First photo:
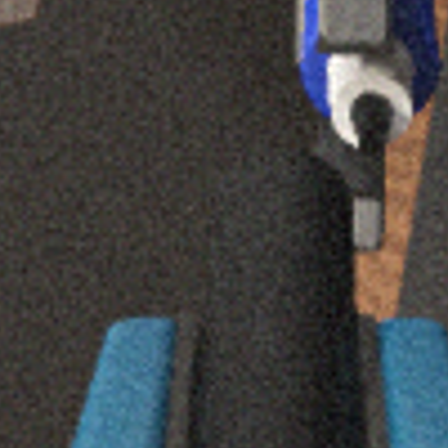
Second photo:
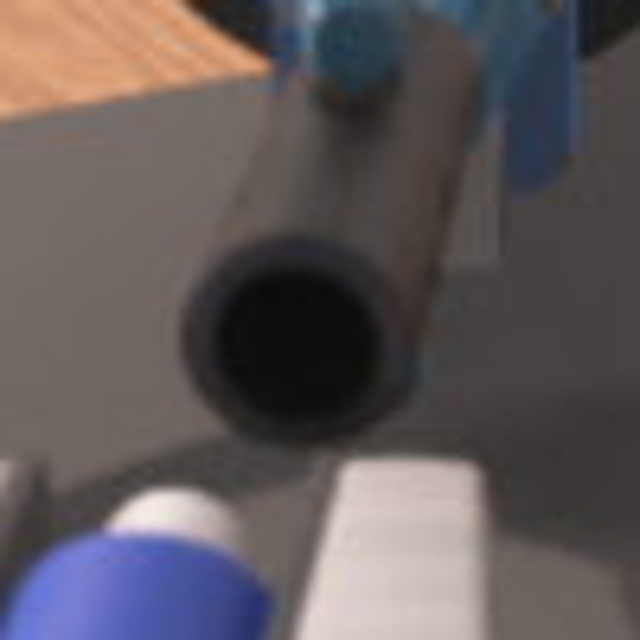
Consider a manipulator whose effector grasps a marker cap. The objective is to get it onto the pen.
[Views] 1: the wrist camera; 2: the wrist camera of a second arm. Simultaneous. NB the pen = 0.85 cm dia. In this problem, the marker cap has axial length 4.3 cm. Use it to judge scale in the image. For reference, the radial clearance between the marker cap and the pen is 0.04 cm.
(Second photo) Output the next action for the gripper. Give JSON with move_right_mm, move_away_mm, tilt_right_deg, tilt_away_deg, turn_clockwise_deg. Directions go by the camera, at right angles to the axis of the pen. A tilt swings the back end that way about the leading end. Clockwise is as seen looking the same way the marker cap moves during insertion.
{"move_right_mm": -2.8, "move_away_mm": 9.3, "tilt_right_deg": -2, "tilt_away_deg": -1, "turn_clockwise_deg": 0}
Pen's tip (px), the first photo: [371, 142]
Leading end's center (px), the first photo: [284, 207]
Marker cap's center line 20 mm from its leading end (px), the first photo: [280, 333]
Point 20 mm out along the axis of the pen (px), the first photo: [373, 255]
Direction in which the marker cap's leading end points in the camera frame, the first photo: [0.03, -0.55, 0.84]
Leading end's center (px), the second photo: [297, 344]
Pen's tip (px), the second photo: [195, 501]
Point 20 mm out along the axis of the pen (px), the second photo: [244, 346]
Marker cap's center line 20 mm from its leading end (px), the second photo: [344, 211]
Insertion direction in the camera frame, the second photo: [0.03, 0.35, -0.94]
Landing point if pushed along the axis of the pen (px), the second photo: [291, 365]
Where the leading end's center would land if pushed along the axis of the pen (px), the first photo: [285, 193]
